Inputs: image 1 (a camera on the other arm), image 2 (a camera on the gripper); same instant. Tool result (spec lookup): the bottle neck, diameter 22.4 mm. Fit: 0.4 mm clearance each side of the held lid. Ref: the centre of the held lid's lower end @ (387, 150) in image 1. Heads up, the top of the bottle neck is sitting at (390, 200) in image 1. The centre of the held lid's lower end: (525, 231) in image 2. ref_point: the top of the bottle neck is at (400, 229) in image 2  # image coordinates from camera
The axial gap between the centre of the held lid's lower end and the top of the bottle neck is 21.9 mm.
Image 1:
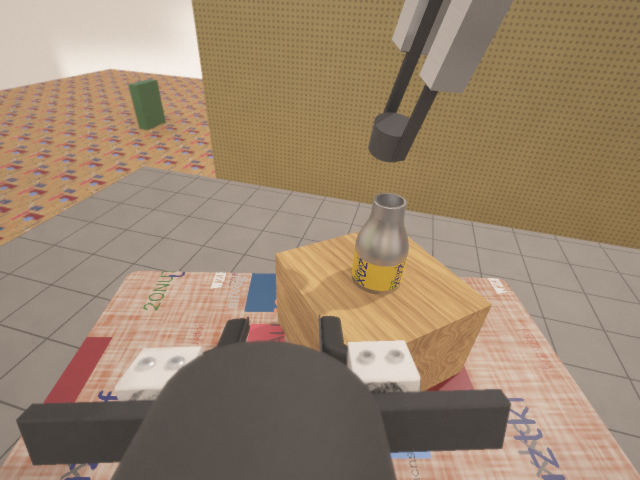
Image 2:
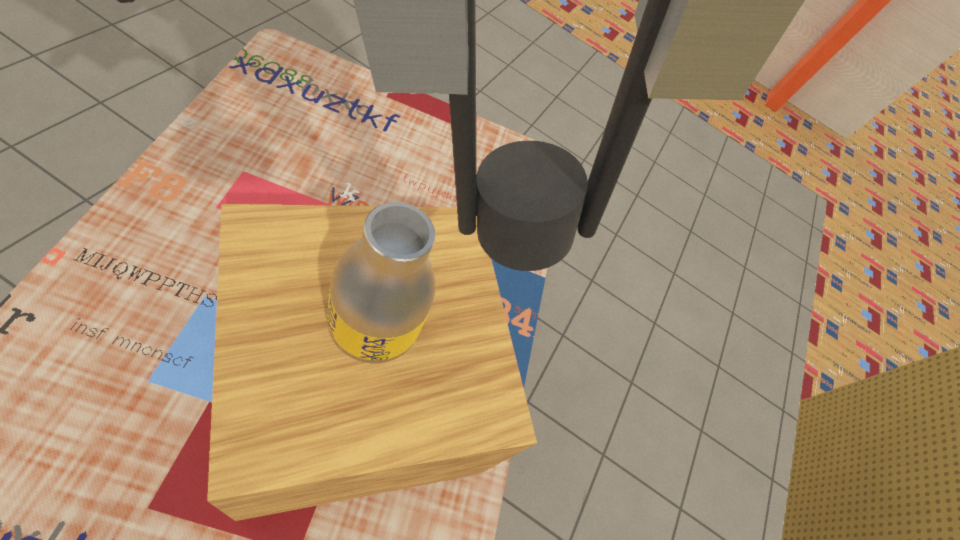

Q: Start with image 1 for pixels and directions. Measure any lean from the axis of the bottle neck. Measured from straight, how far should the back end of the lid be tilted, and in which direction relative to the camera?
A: 16°, away from the camera
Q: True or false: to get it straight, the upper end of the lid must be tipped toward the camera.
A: False
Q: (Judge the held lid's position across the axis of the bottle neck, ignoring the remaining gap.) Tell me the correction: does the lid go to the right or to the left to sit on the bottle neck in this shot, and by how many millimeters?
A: To the right, 8 millimeters
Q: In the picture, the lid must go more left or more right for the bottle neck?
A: More right
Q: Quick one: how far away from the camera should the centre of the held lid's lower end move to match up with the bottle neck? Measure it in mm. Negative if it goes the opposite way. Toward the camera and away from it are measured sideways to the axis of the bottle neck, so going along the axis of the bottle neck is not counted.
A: -33
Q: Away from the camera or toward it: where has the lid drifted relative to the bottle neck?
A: Away from it
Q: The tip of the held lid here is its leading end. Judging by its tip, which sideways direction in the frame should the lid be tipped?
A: Right
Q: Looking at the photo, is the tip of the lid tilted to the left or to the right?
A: To the left.
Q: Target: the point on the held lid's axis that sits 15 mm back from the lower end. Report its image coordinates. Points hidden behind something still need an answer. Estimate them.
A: (392, 131)
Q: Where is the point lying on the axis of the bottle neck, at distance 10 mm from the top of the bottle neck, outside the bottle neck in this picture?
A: (392, 186)
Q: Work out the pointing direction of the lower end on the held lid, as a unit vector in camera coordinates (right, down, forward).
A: [-0.09, 0.61, 0.79]
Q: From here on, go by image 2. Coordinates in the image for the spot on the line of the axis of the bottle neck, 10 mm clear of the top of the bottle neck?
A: (406, 210)
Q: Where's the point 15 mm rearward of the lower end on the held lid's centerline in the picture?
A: (529, 195)
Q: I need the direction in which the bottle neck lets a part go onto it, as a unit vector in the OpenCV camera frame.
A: [-0.29, 0.50, 0.82]
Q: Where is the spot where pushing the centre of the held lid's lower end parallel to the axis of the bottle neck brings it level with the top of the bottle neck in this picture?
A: (500, 269)
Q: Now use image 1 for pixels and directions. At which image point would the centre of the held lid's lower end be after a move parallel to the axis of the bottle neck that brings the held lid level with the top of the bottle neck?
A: (382, 178)
